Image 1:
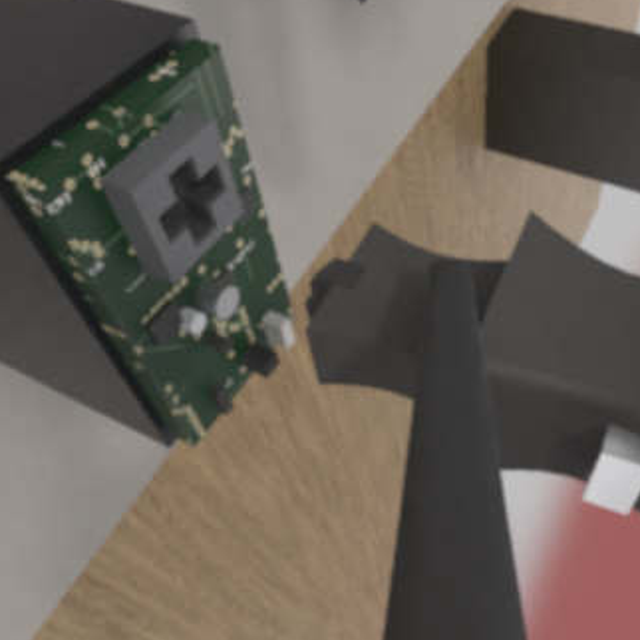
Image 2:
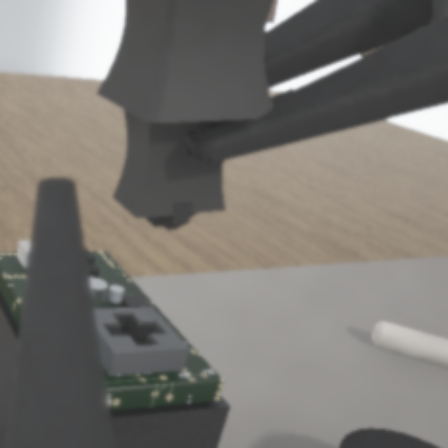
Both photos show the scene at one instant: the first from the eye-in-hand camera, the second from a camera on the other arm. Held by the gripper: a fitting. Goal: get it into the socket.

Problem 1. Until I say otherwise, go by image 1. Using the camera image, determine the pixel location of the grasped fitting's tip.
(315, 292)

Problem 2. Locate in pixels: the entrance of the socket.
(193, 203)

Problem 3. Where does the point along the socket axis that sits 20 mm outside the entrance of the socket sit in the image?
(286, 236)

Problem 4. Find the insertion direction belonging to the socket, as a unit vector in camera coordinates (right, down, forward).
[-0.89, -0.35, 0.30]

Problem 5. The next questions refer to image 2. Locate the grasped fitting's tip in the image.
(165, 224)

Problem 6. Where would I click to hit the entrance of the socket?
(134, 328)

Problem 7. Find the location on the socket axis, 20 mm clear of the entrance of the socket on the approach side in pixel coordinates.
(149, 261)

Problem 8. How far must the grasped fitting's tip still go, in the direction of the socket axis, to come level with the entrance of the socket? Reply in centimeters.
2.82 cm

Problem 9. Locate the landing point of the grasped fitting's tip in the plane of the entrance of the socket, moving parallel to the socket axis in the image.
(143, 317)

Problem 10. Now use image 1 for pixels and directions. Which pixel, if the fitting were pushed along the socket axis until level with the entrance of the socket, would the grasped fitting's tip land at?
(184, 242)

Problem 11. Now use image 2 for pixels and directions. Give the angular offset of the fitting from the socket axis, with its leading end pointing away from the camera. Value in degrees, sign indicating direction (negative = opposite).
+2

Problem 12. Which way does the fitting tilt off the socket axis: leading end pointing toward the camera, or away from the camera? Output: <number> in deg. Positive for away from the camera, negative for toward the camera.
+2

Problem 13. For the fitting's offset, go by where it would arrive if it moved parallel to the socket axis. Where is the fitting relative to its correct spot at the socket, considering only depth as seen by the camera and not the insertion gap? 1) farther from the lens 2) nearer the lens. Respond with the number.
1

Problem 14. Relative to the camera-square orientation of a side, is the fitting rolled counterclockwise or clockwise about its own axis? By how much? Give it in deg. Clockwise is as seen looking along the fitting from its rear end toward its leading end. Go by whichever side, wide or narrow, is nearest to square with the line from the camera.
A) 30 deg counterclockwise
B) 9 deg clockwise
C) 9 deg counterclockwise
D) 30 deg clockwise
A

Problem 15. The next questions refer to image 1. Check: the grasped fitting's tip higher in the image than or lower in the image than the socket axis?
Lower

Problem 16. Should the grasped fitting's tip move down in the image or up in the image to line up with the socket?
Up
